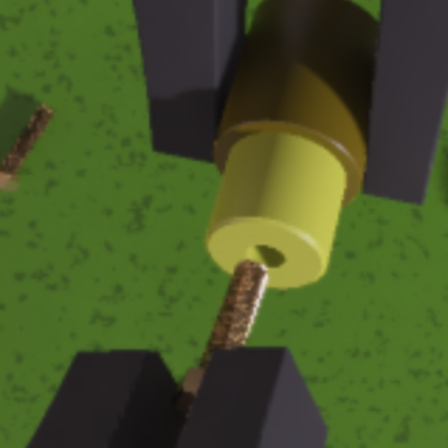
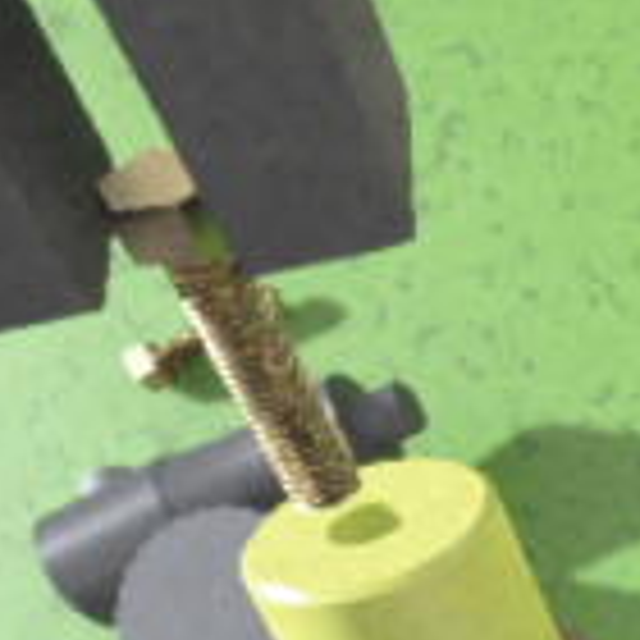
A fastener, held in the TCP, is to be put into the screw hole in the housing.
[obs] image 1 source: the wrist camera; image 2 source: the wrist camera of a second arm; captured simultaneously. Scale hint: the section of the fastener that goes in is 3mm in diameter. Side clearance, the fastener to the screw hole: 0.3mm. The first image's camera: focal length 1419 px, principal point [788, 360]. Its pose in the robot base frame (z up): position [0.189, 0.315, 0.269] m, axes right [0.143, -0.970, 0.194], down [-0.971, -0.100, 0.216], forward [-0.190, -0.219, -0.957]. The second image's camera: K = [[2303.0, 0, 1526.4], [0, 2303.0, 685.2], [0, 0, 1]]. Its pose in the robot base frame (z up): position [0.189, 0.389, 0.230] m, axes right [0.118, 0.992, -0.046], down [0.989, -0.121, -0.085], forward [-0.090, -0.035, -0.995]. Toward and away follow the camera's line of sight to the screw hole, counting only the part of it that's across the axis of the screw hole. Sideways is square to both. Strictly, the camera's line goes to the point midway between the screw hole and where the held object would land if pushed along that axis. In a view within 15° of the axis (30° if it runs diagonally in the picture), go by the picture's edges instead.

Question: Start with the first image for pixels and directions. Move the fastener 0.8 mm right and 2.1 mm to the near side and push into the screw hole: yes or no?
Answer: No. That move goes the wrong way. Swing the fastener's rear end 3.6° right and 6.5° to the far side, pivoting on its tip. Shift the fastener 0.8 mm right and 2.1 mm to the far side. Then guide it straight in.
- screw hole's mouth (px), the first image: [265, 256]
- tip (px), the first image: [252, 270]
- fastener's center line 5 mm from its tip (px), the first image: [237, 310]
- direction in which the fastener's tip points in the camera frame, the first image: [0.01, -0.76, 0.65]
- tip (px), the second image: [328, 491]
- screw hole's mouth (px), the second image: [367, 523]
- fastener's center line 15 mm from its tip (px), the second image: [172, 201]
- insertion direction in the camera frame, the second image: [0.08, 0.77, 0.63]
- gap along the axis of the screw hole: 3.3 mm
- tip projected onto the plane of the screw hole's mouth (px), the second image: [358, 551]
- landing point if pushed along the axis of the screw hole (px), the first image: [259, 241]
